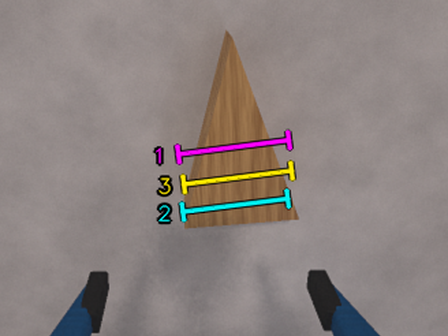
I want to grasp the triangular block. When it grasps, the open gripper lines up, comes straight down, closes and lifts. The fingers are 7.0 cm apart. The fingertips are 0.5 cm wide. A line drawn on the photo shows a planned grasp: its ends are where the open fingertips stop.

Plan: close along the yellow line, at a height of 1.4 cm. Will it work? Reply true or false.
true
